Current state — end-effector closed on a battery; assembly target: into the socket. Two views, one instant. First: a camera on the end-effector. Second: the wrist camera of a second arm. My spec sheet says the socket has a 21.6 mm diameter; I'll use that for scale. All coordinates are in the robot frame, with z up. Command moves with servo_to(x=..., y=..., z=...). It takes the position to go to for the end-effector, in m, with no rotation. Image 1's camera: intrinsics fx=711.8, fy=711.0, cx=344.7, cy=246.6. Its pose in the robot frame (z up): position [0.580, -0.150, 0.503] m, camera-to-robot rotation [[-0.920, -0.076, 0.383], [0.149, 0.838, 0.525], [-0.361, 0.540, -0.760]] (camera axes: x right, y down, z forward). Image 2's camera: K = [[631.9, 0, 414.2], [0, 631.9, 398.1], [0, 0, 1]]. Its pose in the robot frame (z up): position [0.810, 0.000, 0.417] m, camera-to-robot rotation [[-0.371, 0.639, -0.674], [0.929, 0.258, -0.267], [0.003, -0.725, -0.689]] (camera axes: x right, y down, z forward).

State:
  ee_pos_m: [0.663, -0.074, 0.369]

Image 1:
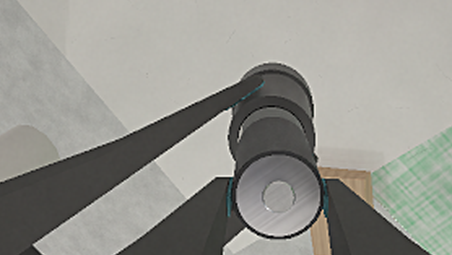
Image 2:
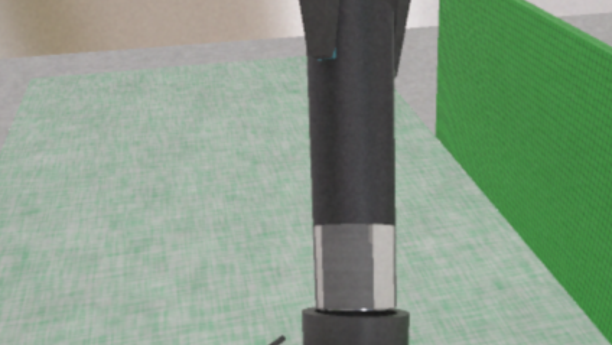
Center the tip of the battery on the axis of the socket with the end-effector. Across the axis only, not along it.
servo_to(x=0.663, y=-0.074, z=0.369)
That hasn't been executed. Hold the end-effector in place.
servo_to(x=0.663, y=-0.074, z=0.369)
